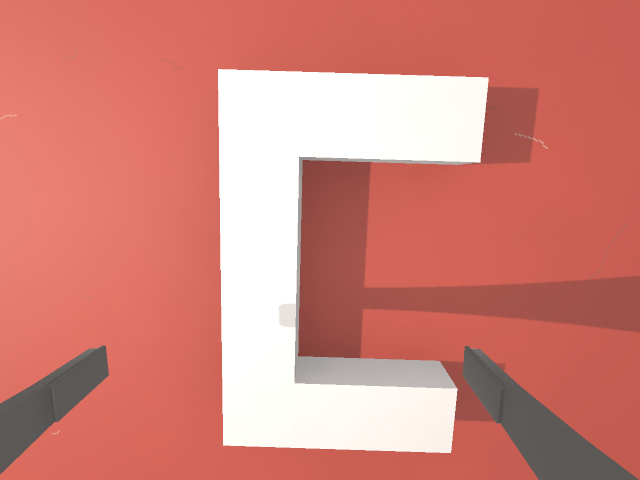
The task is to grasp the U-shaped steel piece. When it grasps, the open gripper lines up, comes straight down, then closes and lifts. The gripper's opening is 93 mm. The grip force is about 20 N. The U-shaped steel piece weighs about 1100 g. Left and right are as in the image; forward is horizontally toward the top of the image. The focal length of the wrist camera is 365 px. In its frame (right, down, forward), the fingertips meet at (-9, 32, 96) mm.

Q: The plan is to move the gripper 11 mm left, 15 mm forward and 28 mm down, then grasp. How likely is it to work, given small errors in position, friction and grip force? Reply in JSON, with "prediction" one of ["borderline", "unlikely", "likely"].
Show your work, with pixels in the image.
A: Open fingertips: (120, 277) and (400, 277)
Their height above the table: 27 mm
Way in: clear.
Between the pads: nothing. They close 6 mm short of it.
Answer: {"prediction": "unlikely"}
